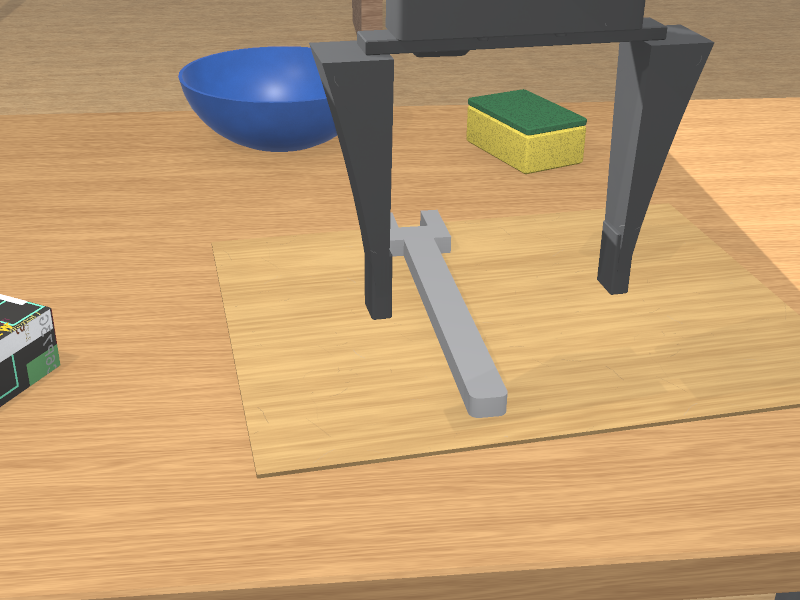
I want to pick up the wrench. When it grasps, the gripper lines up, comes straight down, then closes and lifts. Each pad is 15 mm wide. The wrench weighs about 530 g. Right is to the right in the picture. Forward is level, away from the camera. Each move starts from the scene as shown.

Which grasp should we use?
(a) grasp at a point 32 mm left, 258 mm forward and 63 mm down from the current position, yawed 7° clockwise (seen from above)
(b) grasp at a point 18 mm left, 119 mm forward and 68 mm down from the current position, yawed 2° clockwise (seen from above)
(b)

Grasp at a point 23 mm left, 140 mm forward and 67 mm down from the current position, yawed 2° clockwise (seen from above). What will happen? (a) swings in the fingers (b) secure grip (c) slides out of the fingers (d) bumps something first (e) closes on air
b

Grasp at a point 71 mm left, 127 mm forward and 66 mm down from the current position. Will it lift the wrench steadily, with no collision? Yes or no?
No

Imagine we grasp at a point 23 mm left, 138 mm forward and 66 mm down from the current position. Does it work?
Yes

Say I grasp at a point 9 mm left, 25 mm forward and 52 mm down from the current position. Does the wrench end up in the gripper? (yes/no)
no

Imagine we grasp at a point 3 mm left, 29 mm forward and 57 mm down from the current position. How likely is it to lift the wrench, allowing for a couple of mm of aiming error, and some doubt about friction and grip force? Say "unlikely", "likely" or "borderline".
unlikely

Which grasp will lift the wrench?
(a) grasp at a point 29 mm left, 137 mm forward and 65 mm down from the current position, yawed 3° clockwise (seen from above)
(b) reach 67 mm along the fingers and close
(a)
